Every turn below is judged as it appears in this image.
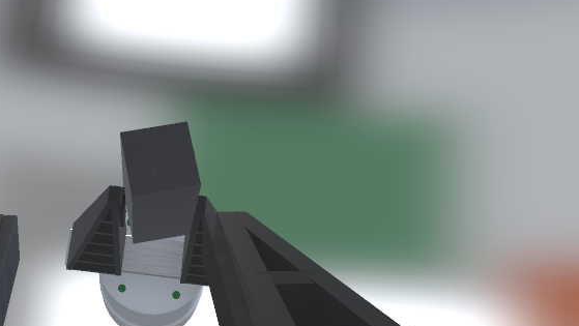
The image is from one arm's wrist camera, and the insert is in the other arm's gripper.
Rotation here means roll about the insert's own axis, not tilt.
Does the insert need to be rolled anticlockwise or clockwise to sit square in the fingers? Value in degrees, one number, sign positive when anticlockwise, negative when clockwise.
-17
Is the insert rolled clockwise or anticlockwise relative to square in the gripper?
Anticlockwise
